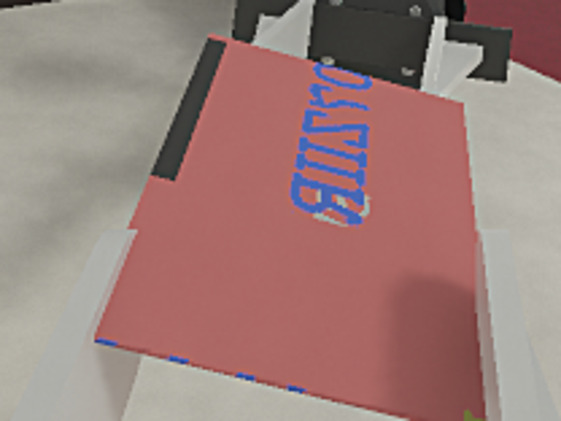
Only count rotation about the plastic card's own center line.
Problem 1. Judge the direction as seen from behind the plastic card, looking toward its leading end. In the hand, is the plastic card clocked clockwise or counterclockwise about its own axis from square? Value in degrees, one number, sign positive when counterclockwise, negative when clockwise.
-17.0
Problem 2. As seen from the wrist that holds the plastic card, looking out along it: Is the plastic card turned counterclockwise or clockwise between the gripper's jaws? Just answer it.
clockwise
